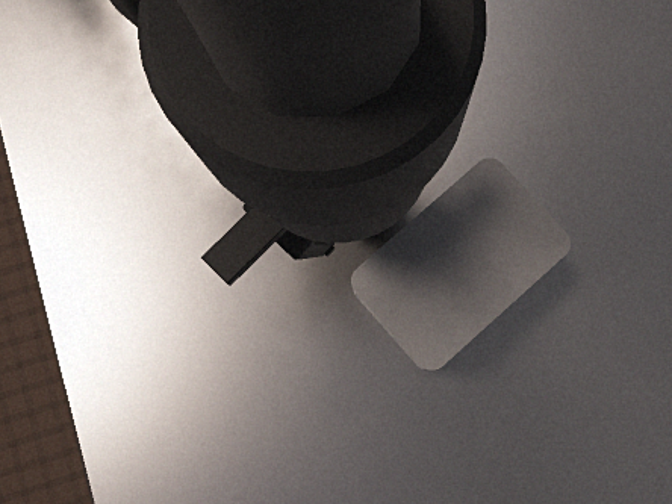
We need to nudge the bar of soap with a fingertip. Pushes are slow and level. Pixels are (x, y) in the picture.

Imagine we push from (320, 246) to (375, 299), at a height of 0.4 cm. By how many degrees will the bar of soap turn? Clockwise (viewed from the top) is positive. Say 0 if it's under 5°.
-23
